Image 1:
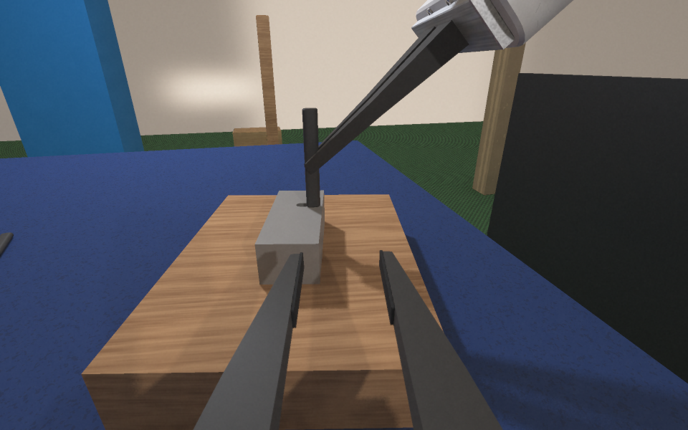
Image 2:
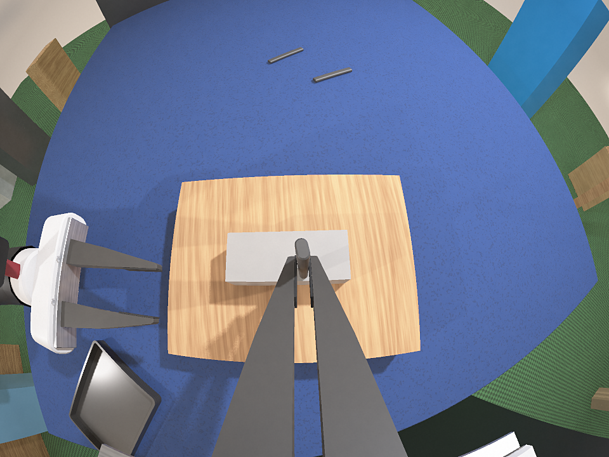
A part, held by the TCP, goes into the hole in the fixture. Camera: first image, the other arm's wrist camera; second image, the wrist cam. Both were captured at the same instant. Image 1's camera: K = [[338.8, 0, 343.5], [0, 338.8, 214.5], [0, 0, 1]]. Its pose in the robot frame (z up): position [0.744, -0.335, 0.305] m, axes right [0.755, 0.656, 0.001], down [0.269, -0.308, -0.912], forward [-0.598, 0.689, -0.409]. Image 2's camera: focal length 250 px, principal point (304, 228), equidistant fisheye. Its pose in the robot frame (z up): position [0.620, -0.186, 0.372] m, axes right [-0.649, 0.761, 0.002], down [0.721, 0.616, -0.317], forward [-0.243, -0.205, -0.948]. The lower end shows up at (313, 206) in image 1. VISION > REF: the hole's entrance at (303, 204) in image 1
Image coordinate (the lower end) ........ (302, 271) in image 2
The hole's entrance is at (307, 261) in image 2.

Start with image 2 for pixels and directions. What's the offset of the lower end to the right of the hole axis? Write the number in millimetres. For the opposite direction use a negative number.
-2

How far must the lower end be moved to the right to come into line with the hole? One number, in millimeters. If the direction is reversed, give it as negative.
2

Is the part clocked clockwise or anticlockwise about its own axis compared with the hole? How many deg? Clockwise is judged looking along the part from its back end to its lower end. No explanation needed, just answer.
anticlockwise, 12°

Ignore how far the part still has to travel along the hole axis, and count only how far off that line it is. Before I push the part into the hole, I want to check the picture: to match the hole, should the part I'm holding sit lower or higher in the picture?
higher

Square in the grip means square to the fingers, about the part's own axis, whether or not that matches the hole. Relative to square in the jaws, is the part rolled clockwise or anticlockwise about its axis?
anticlockwise

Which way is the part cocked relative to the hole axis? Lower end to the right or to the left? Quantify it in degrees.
0°

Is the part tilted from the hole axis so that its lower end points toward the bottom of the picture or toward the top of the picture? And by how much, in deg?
0°
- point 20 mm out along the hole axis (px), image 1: (302, 174)
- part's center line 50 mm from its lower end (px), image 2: (302, 253)
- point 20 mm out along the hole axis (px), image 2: (307, 254)
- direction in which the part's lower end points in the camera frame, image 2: [0.00, 0.32, 0.95]
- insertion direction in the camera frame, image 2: [0.00, 0.32, 0.95]
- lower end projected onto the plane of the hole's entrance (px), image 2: (302, 271)
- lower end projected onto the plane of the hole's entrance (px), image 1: (313, 206)

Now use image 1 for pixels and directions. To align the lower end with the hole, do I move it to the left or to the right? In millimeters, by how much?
left, 6 mm

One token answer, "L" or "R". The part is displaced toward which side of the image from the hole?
R
